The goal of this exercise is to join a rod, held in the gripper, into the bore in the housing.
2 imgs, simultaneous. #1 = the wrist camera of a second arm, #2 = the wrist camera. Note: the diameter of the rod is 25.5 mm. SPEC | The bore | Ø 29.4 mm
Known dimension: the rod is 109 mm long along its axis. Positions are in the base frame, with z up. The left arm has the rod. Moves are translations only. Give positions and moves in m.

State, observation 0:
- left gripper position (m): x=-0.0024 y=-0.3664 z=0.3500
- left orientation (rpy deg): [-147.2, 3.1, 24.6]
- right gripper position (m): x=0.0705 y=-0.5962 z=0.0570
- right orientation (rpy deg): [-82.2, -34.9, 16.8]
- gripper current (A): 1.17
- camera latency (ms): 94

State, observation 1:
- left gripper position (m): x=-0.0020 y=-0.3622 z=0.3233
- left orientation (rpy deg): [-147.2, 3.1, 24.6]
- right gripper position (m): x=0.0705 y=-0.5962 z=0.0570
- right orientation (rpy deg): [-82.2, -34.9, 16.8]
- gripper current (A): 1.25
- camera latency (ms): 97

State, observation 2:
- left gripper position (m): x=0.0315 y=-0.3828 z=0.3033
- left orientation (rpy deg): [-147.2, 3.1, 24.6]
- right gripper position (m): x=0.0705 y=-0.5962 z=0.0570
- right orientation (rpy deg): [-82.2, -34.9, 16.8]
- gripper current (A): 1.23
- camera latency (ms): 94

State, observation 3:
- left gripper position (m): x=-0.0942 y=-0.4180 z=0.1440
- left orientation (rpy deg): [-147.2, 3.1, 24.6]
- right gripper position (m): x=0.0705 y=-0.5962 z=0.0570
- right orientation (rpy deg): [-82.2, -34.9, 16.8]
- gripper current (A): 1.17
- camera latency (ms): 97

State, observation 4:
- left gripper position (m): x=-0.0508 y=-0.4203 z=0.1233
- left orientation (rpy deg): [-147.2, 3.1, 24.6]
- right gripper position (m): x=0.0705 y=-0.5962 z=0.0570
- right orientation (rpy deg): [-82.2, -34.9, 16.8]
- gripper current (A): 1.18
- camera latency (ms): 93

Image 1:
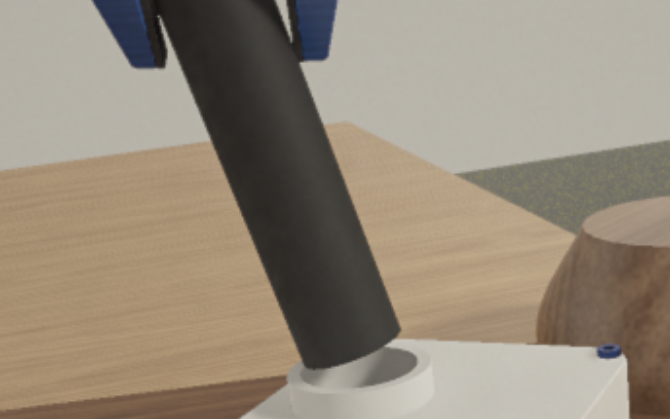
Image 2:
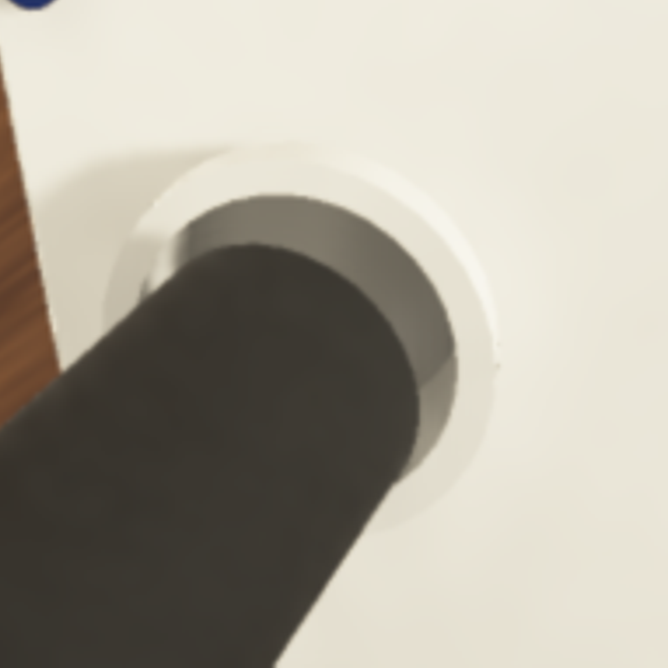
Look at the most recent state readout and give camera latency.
93 ms
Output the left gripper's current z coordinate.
0.1233 m
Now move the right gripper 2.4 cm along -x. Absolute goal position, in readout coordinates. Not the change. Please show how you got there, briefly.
Now at x=0.0705 y=-0.5962 z=0.0570
Move by x=-0.0240 y=0.0000 z=0.0000
x: 0.0705 - 0.0240 = 0.0465
y: -0.5962 + 0.0000 = -0.5962
z: 0.0570 + 0.0000 = 0.0570
Answer: x=0.0465 y=-0.5962 z=0.0570
